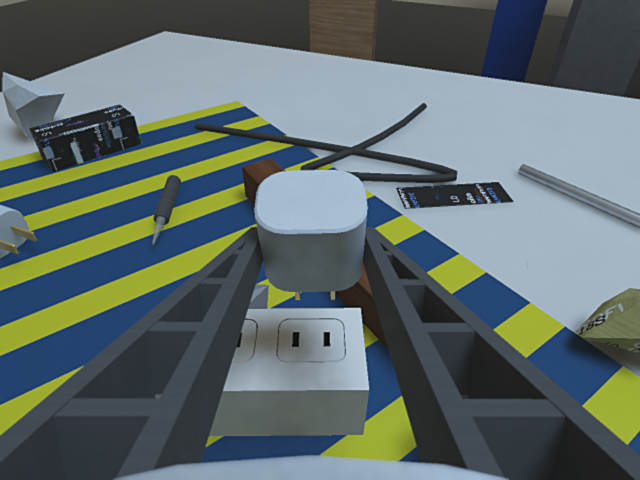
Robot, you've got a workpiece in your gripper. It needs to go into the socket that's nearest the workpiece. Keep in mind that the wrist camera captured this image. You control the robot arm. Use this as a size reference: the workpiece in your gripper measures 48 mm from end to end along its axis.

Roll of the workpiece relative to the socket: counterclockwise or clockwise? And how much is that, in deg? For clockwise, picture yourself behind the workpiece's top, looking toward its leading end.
0 deg

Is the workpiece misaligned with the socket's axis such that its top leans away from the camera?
no

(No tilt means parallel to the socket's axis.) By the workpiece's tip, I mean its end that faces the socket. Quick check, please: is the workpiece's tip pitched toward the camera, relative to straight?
No

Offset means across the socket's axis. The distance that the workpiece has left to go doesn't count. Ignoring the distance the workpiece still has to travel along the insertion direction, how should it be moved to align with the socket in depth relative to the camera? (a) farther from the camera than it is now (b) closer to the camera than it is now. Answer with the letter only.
a

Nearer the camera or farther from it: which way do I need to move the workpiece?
Farther from it.

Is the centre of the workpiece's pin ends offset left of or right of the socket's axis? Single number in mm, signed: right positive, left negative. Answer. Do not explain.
1.8

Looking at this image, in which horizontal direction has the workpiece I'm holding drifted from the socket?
To the right.

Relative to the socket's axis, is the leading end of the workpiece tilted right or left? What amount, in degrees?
1 deg right
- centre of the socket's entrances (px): (311, 339)
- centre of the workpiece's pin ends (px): (315, 293)
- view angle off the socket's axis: 38 deg
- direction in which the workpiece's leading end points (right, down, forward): [0.02, 0.66, 0.75]
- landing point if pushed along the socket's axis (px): (315, 342)
